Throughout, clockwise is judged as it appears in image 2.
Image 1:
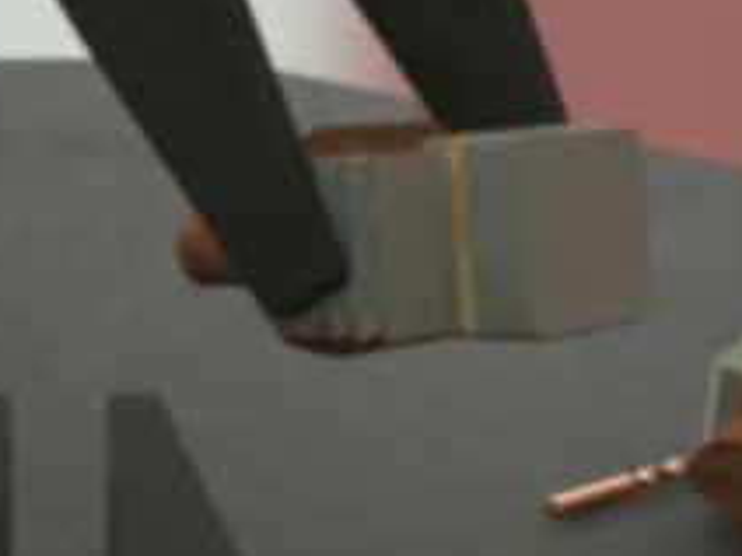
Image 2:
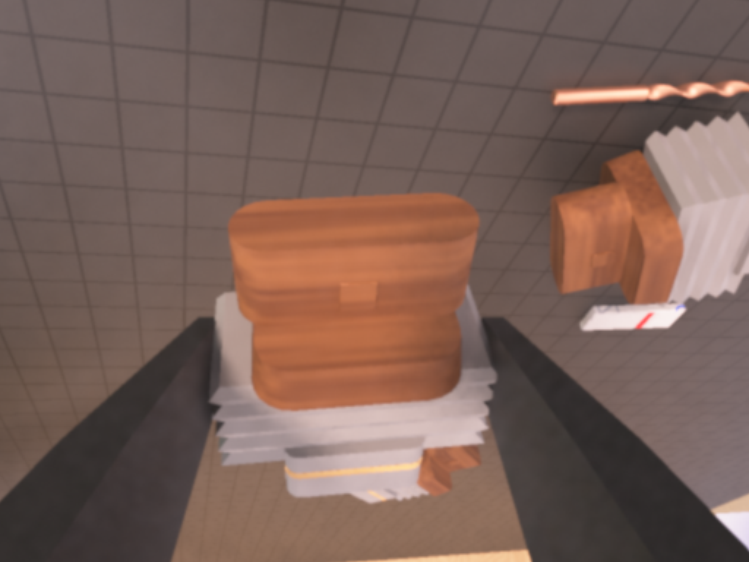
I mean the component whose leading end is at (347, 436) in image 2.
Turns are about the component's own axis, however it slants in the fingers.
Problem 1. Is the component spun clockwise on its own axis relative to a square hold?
No
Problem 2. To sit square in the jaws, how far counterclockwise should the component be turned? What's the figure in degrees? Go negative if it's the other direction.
-6
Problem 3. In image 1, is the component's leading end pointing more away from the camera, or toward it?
Toward
